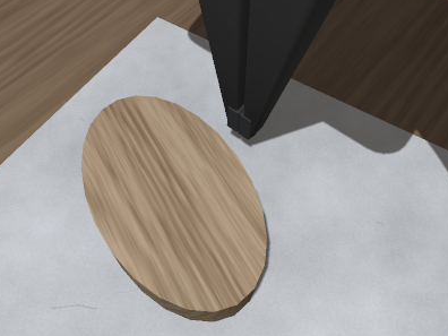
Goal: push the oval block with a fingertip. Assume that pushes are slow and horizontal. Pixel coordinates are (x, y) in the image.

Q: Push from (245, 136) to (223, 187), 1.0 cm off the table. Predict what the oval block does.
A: It slides, and turns clockwise by about 10° (seen from above).
